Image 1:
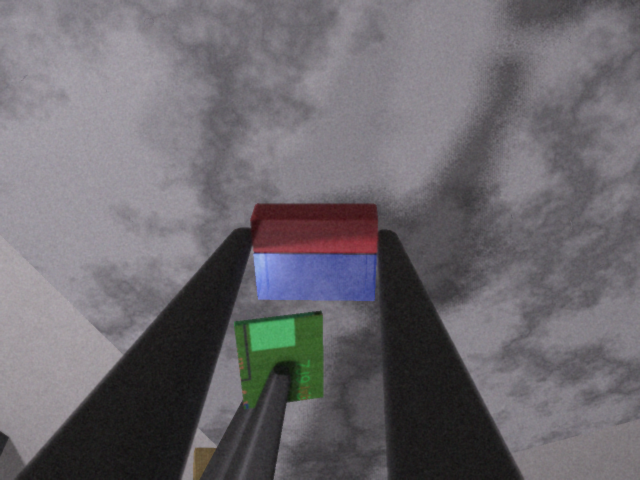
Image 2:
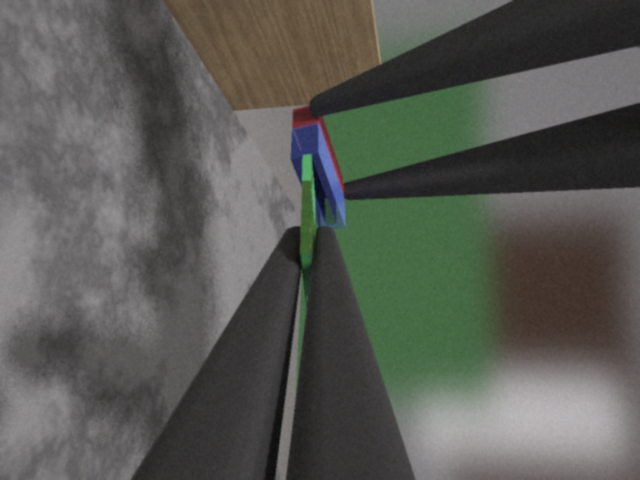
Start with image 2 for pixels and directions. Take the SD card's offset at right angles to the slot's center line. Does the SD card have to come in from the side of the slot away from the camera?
No

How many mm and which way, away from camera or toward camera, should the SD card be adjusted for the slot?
10.2 mm away from the camera.

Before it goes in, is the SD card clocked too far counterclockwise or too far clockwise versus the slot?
clockwise

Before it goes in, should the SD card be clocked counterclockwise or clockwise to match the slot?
counterclockwise

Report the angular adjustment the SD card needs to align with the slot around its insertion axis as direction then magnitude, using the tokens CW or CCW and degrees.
CCW 13

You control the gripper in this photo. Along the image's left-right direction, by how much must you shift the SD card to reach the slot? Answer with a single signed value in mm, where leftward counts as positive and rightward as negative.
-2.6 mm

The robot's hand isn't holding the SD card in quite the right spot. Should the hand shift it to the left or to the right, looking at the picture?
It should shift it to the right.
